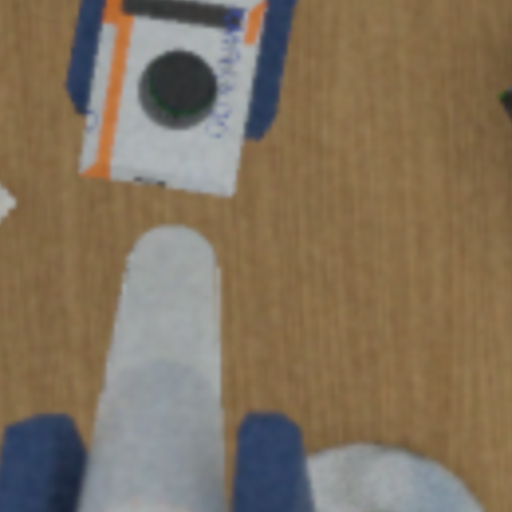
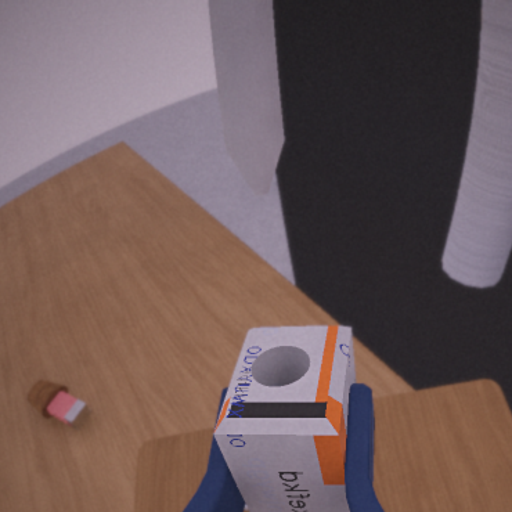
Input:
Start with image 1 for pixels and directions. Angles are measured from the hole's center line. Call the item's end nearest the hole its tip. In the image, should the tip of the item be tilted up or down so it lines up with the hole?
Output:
down

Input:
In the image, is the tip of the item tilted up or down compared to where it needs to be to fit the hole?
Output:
up

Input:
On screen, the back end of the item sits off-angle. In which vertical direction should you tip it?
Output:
Up

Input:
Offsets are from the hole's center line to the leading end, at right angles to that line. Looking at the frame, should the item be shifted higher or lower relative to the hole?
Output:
Higher
